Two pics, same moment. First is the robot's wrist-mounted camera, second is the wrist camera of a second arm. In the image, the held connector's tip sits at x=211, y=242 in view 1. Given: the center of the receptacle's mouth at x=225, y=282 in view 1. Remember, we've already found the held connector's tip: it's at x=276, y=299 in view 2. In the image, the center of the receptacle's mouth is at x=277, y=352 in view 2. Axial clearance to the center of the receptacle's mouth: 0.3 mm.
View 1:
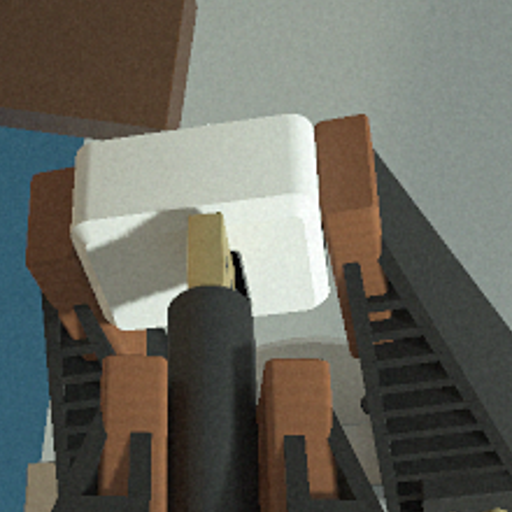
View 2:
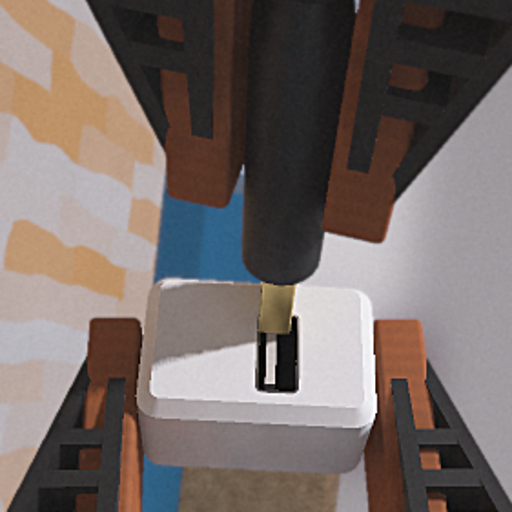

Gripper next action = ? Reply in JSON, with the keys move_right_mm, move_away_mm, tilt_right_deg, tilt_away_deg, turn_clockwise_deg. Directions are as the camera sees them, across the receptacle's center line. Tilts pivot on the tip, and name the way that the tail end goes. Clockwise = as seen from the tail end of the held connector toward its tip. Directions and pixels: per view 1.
{"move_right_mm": 1.8, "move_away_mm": 8.7, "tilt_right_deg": 0, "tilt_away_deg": -1, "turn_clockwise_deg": -2}
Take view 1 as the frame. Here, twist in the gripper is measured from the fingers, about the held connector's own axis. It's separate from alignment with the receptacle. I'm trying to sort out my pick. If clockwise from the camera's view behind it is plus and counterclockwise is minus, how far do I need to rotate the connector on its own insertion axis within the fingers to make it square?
11.0°
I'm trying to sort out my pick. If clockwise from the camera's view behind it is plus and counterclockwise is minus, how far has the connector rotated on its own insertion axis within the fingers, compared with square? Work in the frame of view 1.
-11.0°
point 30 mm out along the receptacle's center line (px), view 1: x=229, y=472
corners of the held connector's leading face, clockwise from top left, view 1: x=187, y=214, x=222, y=210, x=234, y=269, x=201, y=272
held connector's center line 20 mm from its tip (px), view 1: x=212, y=370
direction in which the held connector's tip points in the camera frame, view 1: [0.01, -0.89, 0.45]
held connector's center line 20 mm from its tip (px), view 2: x=285, y=201
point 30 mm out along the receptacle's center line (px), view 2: x=297, y=195
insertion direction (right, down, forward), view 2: [-0.04, 0.50, 0.87]
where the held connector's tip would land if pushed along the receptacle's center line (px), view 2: x=275, y=301
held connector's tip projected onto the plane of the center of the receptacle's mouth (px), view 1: x=211, y=241
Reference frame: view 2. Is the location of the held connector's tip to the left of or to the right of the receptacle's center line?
left
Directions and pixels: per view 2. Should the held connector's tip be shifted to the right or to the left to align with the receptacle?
right
